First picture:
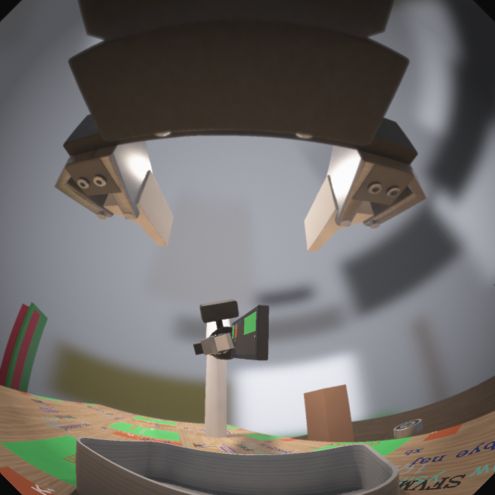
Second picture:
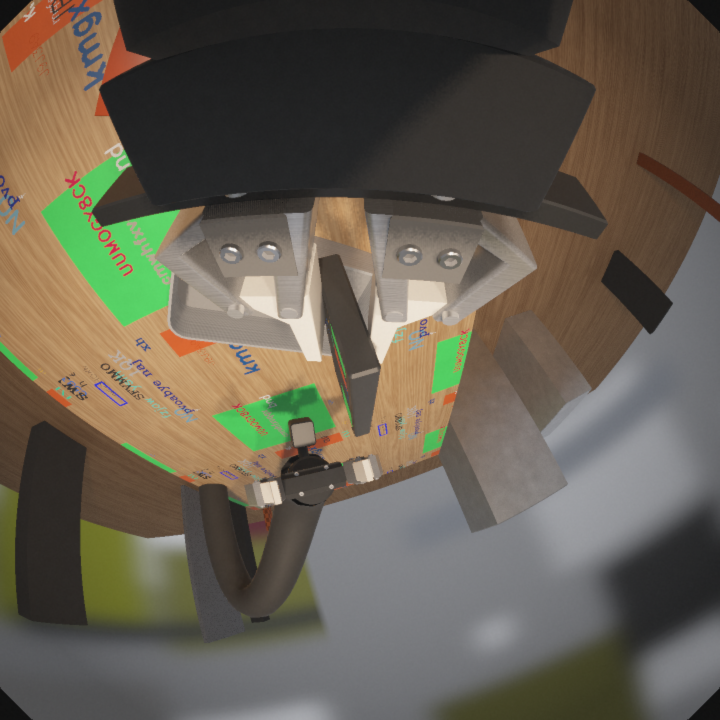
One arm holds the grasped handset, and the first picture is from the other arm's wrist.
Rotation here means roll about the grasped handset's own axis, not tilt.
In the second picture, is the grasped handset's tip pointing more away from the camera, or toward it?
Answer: away
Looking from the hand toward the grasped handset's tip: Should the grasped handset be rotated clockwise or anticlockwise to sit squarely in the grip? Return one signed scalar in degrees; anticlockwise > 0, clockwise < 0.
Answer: -18.7
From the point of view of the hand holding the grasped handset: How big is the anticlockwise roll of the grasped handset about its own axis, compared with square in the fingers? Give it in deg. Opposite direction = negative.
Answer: 18.7
